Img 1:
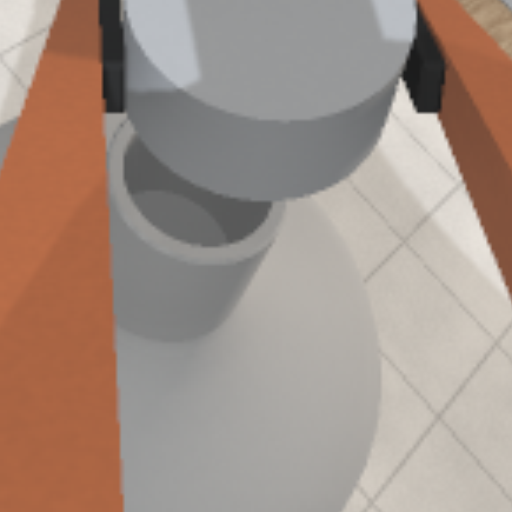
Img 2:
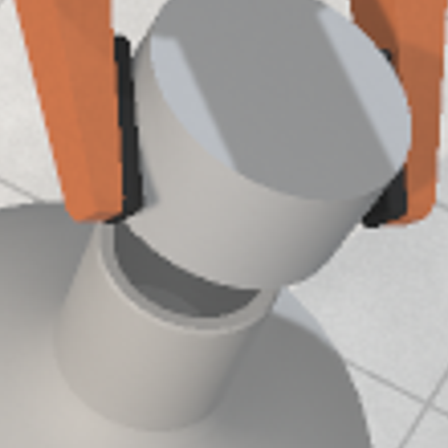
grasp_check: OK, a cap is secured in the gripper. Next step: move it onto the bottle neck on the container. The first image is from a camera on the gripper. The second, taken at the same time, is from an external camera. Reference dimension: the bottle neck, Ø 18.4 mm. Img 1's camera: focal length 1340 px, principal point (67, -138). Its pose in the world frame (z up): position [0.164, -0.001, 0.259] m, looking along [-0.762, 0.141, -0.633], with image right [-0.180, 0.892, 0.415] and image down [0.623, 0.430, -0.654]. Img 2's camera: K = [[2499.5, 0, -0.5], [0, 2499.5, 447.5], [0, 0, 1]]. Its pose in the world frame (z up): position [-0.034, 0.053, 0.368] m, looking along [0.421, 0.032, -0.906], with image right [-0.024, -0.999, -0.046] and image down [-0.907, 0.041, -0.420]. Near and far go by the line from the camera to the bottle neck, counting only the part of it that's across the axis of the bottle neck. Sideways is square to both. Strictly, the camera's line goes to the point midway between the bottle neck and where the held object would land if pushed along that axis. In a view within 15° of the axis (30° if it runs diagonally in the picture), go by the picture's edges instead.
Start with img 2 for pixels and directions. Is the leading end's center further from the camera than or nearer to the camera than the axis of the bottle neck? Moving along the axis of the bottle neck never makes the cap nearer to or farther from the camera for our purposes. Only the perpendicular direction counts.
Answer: nearer

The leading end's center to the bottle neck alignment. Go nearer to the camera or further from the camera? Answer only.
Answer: further

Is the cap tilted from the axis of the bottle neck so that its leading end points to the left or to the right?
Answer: left

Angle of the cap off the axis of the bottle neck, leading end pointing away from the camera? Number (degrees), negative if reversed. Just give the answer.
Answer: -6

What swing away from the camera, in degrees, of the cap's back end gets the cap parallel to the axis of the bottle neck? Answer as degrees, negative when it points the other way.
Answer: -6

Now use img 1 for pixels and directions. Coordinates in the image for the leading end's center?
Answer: (253, 81)

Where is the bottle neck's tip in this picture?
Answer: (199, 174)

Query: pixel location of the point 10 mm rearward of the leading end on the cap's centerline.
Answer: (265, 16)

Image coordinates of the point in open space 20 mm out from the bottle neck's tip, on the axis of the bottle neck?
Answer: (251, 58)

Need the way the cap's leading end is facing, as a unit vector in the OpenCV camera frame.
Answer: [0.00, 0.68, 0.74]

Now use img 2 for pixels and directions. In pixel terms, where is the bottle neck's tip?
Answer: (191, 250)

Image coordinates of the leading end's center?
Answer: (218, 178)

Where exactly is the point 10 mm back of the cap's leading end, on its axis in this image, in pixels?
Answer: (267, 107)

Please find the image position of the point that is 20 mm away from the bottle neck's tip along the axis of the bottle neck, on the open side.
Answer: (252, 119)

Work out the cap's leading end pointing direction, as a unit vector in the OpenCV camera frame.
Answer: [-0.35, 0.52, 0.78]

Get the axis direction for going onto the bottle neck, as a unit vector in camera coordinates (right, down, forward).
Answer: [-0.20, 0.51, 0.84]

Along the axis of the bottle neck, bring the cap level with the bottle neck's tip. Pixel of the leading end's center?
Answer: (177, 268)

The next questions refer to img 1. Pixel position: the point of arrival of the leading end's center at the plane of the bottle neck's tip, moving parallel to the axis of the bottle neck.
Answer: (216, 160)
